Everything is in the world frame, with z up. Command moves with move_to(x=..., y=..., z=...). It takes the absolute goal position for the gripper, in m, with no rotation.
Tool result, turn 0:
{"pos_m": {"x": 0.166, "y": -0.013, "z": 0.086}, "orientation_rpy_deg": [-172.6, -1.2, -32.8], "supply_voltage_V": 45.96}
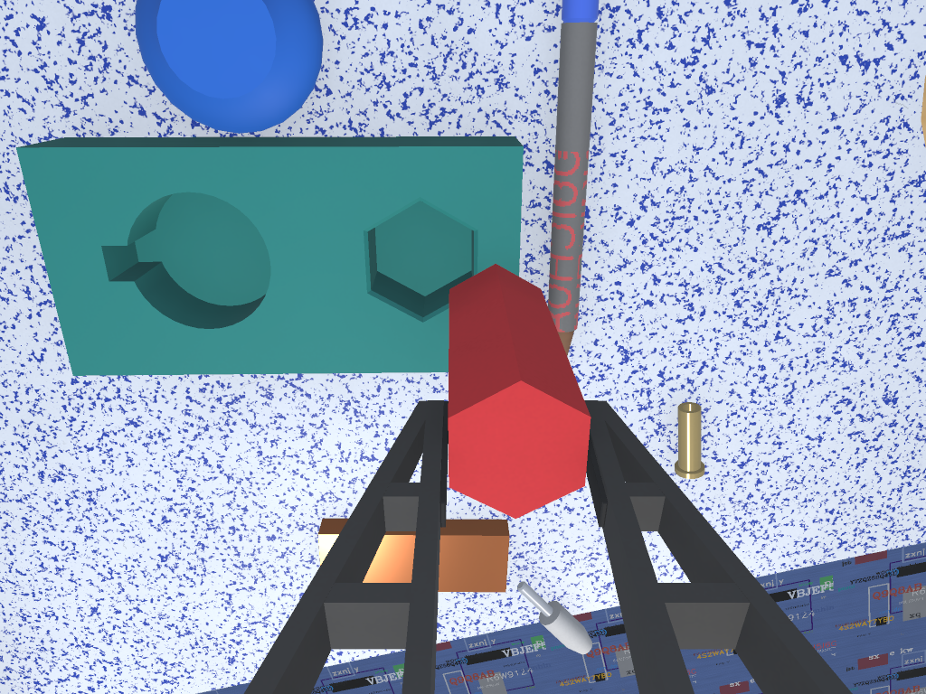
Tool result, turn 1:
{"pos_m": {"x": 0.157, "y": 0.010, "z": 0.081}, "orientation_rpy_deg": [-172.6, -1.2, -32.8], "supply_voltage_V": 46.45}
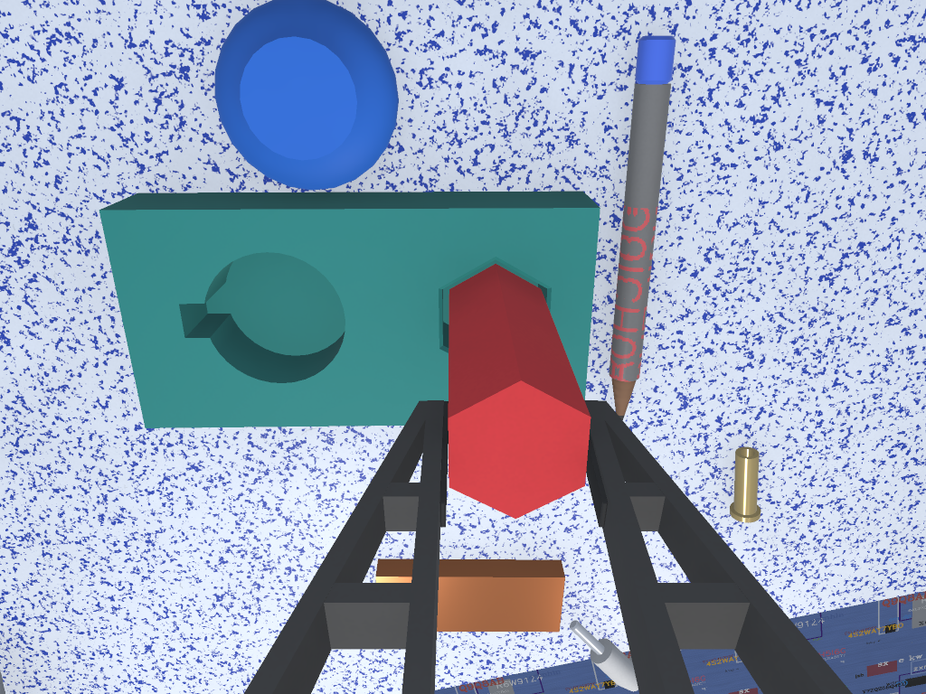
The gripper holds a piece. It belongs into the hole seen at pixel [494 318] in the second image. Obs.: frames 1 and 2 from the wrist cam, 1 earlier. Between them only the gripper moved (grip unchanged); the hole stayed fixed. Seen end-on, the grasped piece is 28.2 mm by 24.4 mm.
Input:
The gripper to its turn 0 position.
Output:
move_to(x=0.166, y=-0.013, z=0.086)
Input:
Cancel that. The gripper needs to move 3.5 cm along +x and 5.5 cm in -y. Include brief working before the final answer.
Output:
Now at {"x": 0.157, "y": 0.010, "z": 0.081}
Move by {"x": 0.035, "y": -0.055, "z": 0.000}
x: 0.157 + 0.035 = 0.192
y: 0.010 - 0.055 = -0.045
z: 0.081 + 0.000 = 0.081
Answer: move_to(x=0.192, y=-0.045, z=0.081)
